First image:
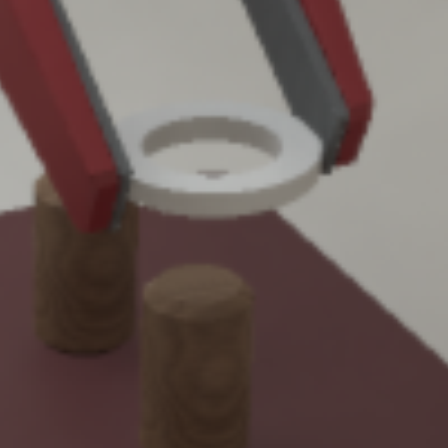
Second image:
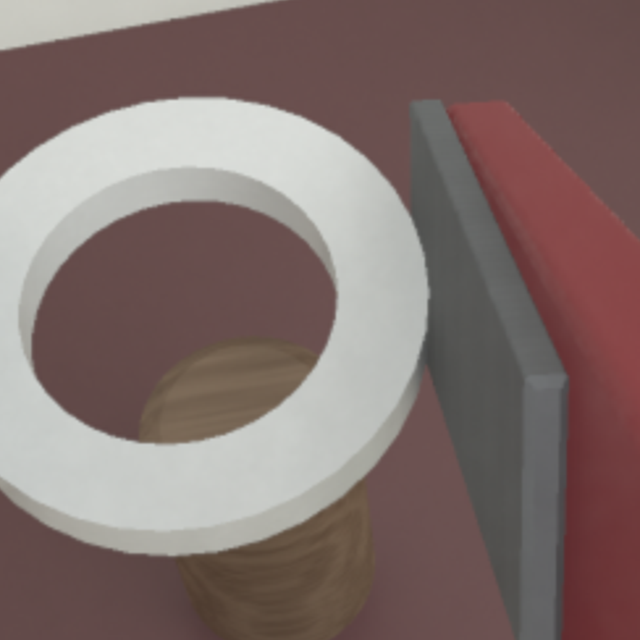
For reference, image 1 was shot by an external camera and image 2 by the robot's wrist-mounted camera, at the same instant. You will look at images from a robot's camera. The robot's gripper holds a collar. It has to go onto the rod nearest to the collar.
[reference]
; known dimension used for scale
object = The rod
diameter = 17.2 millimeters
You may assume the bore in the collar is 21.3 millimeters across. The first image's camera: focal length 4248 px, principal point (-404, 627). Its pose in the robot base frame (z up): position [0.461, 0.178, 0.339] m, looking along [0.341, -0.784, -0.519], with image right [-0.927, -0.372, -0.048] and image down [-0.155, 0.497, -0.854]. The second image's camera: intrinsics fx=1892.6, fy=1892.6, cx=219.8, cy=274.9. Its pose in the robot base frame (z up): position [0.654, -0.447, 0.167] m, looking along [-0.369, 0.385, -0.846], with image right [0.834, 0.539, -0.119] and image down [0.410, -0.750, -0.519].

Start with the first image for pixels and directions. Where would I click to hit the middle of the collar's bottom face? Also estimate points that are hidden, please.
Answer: (210, 170)
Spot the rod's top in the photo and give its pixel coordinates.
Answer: (198, 283)
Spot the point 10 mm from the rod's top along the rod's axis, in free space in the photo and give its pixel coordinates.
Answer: (200, 224)
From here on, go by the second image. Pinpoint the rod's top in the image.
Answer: (245, 420)
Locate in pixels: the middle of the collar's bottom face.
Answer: (185, 330)
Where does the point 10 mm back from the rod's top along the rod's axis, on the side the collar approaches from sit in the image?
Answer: (230, 357)
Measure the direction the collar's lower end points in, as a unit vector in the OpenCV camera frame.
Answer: [0.12, 0.52, 0.85]
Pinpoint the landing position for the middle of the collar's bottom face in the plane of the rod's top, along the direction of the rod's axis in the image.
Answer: (217, 447)
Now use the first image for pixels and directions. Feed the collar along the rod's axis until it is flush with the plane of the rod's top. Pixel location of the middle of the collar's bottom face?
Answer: (207, 275)
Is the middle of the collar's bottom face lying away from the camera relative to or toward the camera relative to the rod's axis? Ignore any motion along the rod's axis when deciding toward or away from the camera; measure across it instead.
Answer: away
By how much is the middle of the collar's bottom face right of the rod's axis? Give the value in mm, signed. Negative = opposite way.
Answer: +1.4
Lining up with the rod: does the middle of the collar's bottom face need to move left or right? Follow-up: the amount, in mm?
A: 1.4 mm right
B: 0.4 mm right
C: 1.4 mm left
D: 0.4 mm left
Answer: C
